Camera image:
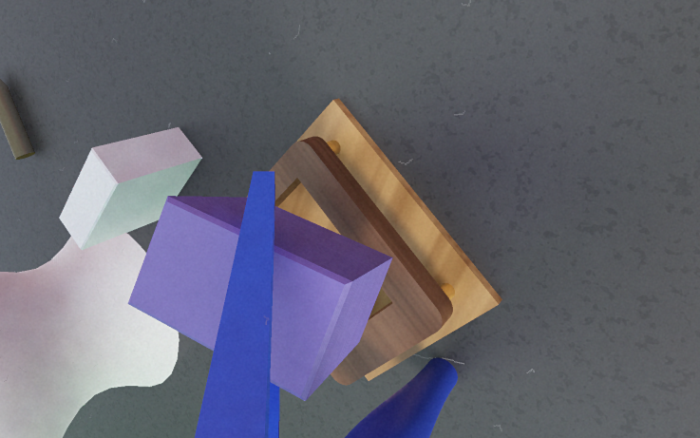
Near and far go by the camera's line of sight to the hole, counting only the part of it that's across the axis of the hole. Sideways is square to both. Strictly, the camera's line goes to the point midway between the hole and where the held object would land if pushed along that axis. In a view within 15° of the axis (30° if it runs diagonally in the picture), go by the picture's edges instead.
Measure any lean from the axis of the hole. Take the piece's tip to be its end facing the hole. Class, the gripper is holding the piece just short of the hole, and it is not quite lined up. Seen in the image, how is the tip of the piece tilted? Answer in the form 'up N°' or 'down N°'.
down 4°
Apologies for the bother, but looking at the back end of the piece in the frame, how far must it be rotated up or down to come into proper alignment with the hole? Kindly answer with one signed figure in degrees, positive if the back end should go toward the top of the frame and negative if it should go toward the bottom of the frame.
-4°
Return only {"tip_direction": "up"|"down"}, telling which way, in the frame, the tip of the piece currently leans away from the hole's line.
{"tip_direction": "down"}
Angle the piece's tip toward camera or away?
toward
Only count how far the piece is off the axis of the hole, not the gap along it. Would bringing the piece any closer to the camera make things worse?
Yes
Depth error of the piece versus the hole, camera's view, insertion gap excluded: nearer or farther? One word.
nearer
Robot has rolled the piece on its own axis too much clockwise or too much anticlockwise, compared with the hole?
anticlockwise
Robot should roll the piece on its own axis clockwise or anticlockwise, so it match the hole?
clockwise
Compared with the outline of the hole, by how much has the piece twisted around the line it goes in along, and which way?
Anticlockwise, 30°.
